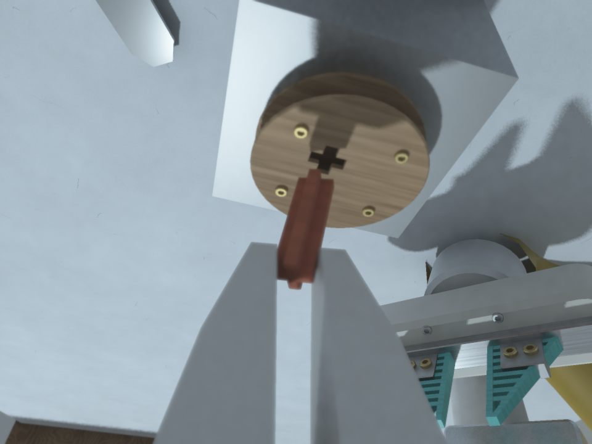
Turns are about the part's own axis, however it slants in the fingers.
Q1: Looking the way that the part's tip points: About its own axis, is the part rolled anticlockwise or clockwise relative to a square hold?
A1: Anticlockwise
